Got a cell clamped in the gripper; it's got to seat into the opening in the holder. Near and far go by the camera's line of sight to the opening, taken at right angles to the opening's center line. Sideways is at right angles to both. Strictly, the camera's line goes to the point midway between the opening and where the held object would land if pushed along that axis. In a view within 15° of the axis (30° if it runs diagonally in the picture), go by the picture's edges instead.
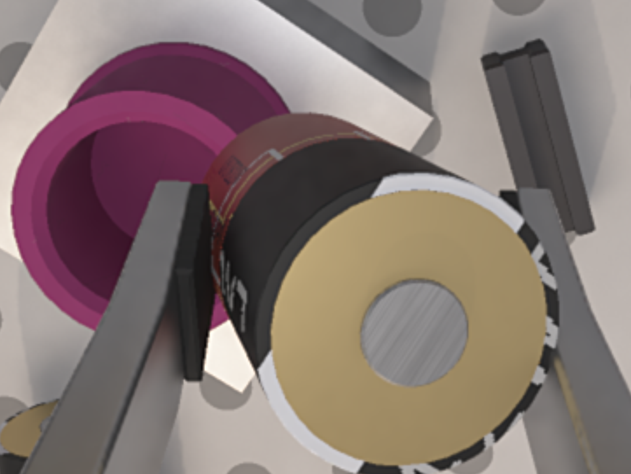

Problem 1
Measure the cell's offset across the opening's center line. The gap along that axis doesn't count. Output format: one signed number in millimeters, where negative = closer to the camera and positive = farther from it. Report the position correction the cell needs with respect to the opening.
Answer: 19

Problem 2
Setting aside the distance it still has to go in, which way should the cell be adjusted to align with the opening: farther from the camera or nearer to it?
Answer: Farther

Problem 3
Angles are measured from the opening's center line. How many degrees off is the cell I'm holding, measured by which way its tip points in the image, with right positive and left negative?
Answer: -11°

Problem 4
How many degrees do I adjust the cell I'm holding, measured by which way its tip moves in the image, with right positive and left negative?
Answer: 11°

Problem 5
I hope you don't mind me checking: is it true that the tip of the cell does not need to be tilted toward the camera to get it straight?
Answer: No

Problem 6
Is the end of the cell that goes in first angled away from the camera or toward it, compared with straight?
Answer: away

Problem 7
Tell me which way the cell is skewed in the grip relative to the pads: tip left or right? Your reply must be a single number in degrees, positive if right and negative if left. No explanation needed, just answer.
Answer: -13
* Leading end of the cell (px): (303, 220)
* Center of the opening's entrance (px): (143, 222)
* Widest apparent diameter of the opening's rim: 205 px
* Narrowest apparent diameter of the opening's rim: 186 px
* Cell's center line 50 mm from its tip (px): (386, 304)
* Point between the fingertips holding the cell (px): (353, 241)
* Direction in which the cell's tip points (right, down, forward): [-0.25, -0.23, 0.94]
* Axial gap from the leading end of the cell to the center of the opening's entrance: 18 mm
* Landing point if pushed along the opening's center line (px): (312, 186)
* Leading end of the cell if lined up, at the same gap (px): (118, 259)
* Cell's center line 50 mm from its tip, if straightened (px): (266, 357)
